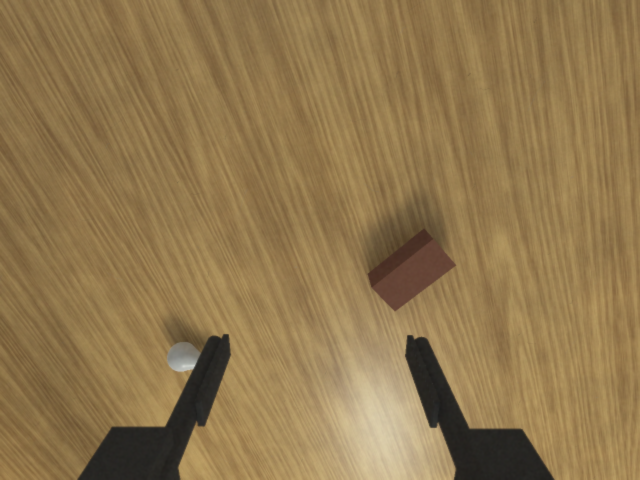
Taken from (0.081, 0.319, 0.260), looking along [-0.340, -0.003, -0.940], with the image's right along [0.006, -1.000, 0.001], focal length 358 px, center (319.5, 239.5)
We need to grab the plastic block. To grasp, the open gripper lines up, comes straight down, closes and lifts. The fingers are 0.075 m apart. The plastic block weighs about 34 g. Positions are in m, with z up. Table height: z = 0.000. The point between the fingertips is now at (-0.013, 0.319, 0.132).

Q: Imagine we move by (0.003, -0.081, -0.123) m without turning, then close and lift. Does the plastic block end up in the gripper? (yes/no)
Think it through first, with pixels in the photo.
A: Open fingertips: (377, 240) and (477, 241)
Their height above the table: 0.009 m
Way in: clear.
The fingers overlap it by 0.015 m from their tips.
They only catch its edge, so the first finger pushes it aside.
Answer: no
